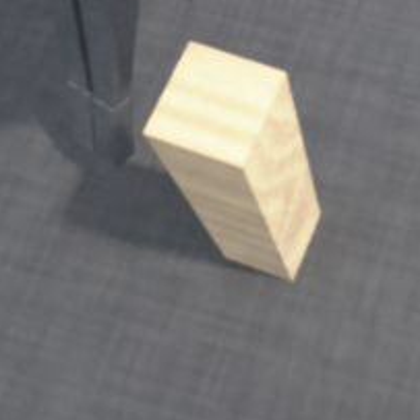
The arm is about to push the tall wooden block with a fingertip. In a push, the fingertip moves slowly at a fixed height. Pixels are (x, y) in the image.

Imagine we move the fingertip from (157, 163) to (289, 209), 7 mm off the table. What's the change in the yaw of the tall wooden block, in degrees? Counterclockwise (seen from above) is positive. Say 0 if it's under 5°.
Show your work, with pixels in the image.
In the image, it goes mostly right.
The center of mass is at (250, 182). Projected to the push's height, it's at (270, 229).
The push's line passes above the center of mass.
Pushing right, above the center of mass, turns it clockwise.
Answer: -61
